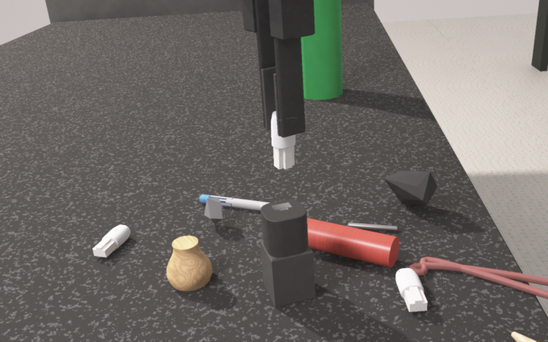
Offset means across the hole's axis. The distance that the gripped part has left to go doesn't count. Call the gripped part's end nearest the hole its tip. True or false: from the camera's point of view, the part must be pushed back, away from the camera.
False
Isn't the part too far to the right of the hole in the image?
Yes
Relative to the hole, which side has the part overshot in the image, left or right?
Right
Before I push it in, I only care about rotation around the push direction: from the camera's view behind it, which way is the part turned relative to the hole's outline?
Counterclockwise
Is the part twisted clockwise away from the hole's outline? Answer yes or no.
No
